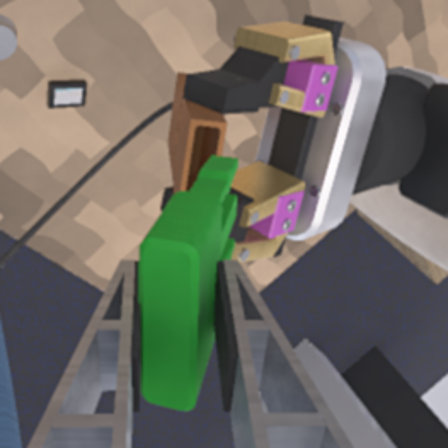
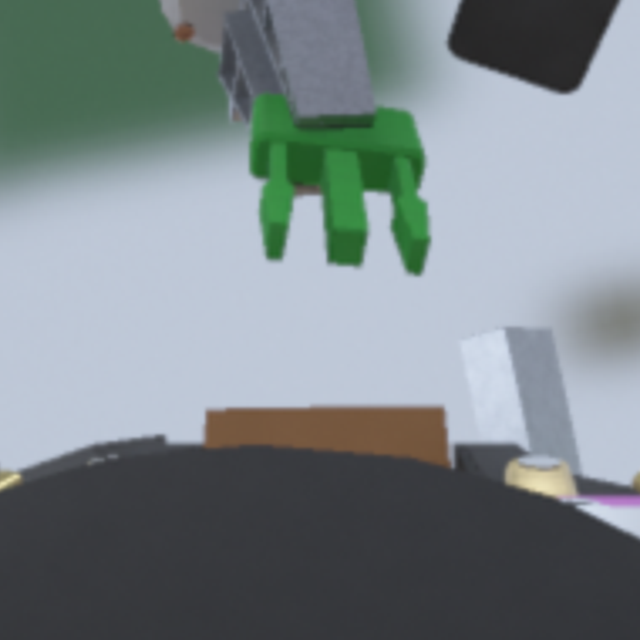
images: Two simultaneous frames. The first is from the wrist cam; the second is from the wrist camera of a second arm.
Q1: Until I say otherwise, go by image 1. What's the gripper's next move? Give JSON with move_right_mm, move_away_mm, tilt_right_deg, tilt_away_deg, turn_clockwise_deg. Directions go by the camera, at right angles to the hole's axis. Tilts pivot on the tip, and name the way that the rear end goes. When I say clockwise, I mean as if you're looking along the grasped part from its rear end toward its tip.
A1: {"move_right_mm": -3.1, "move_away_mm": 3.6, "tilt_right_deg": 18, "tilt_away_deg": 8, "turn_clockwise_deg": 7}
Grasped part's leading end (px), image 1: (223, 202)
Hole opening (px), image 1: (201, 169)
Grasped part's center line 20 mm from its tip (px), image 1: (205, 242)
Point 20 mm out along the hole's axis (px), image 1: (209, 200)
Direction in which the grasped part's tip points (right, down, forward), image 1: [0.29, -0.25, 0.92]
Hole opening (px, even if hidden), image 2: (324, 426)
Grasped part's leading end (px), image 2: (348, 249)
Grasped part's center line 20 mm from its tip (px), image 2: (340, 188)
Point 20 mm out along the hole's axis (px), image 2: (319, 306)
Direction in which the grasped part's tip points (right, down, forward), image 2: [0.07, 0.73, -0.68]
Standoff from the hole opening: 0.0296 m
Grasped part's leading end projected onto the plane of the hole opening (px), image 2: (358, 421)
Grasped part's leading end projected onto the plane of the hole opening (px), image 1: (208, 156)

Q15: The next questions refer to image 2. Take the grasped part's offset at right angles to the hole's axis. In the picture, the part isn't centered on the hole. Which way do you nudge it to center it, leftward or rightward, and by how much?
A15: Leftward, 4.6 mm

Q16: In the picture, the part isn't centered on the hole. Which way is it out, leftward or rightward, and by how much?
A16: Rightward, 4.6 mm
